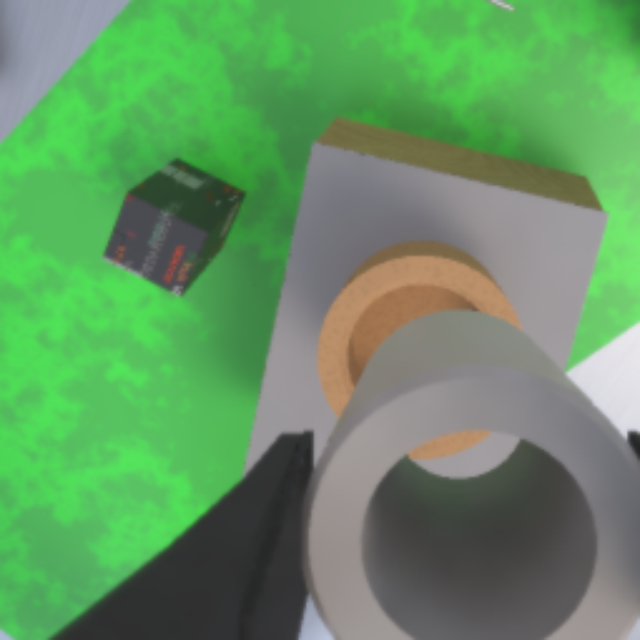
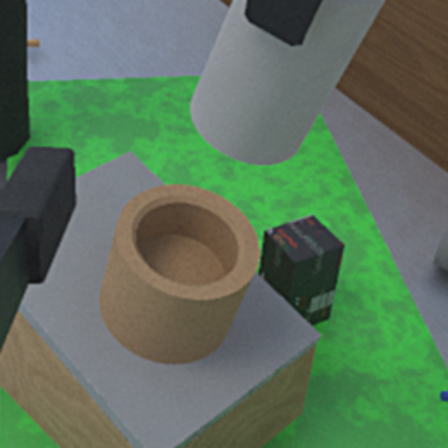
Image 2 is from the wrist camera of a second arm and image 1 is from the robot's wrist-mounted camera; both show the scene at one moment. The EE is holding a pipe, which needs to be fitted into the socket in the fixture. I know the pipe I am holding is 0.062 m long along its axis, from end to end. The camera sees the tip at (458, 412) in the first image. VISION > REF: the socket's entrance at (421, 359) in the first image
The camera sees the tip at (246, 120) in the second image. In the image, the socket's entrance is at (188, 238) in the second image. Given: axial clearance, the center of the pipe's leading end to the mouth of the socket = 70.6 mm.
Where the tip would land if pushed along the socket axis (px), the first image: (445, 332)

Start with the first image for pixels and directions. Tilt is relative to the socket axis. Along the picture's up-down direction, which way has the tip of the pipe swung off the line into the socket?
Downward

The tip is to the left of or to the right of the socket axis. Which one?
Right

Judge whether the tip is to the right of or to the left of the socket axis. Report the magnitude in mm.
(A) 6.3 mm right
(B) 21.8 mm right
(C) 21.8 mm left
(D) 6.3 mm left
A
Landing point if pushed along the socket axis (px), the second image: (195, 259)
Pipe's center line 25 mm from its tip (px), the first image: (463, 449)

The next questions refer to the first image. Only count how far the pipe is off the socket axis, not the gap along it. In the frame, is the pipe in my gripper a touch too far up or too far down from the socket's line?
up

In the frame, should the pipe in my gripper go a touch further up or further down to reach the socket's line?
down
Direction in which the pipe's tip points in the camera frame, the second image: [-0.26, 0.64, 0.73]
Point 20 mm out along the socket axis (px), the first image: (421, 379)
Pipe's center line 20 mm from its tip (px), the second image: (269, 73)
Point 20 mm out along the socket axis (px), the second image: (200, 203)
